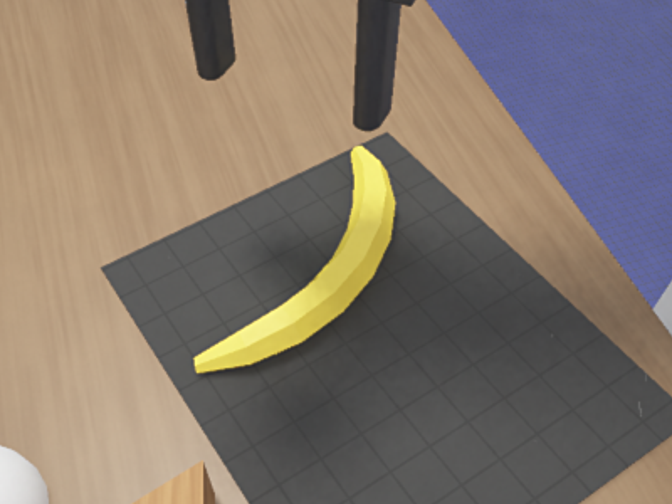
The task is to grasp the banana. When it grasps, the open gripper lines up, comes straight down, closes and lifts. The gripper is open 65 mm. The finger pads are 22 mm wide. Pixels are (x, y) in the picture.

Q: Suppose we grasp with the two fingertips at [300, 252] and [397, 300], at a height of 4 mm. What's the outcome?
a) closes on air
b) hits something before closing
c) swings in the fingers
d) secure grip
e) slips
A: d
